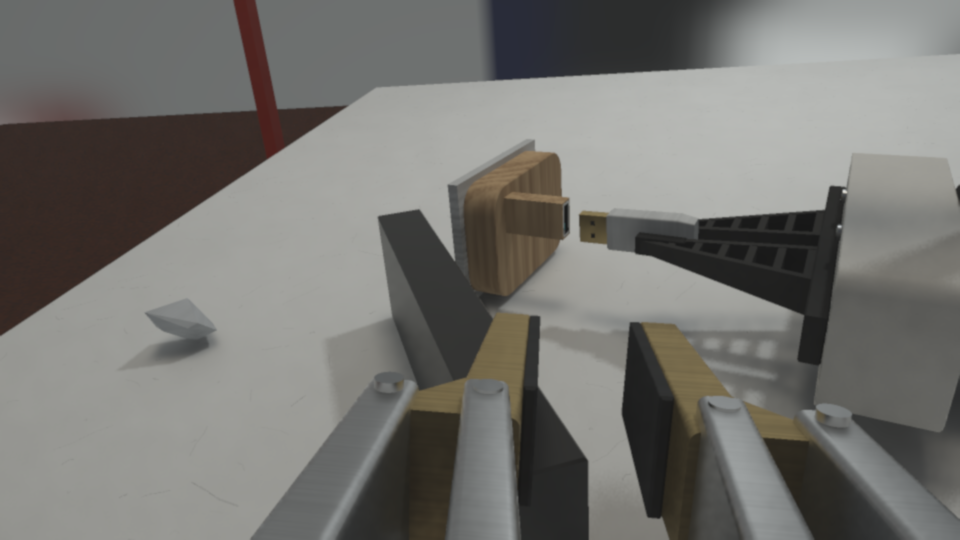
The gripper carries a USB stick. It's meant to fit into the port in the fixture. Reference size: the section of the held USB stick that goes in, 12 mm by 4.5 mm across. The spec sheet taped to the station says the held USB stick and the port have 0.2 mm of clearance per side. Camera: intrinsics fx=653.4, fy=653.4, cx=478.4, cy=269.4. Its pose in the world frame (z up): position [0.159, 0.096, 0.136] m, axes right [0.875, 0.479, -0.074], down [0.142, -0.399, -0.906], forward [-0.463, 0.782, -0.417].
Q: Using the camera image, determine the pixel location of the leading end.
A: [581, 226]

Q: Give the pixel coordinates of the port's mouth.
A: [566, 218]

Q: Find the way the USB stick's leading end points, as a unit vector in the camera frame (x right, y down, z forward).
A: [-0.87, -0.12, 0.48]

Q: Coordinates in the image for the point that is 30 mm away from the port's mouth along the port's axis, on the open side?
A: [638, 227]

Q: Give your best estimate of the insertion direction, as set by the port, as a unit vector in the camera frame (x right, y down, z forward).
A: [-0.87, -0.14, 0.46]

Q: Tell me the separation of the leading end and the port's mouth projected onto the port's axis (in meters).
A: 0.0075

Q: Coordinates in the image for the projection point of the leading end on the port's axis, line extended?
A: [583, 220]

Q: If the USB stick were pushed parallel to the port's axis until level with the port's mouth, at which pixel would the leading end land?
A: [563, 224]

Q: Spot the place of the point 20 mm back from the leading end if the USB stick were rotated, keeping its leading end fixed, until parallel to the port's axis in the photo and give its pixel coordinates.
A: [630, 231]

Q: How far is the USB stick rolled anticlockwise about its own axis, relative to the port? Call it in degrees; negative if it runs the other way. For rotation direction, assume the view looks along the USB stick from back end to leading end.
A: 1

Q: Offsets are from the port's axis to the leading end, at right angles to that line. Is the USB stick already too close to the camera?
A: Yes

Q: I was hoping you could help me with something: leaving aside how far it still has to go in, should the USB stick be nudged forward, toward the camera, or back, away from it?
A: back

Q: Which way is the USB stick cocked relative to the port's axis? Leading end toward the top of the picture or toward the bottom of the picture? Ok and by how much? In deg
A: 1° down

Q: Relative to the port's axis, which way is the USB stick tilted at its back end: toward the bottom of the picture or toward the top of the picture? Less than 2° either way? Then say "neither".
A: neither

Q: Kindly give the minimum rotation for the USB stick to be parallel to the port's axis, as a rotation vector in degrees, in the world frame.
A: [0, 2, 0]

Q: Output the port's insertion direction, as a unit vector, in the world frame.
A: [-1.00, 0.00, 0.00]

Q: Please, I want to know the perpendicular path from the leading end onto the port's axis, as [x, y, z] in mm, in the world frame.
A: [0.0, 2.8, 1.3]

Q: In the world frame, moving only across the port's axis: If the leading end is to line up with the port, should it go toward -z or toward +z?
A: +z

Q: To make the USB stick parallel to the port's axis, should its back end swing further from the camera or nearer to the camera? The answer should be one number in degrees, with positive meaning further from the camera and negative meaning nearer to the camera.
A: 1

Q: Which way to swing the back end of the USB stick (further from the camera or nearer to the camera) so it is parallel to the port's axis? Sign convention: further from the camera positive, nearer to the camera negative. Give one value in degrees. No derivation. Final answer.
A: 1

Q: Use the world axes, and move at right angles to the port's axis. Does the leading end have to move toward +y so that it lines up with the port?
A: Yes
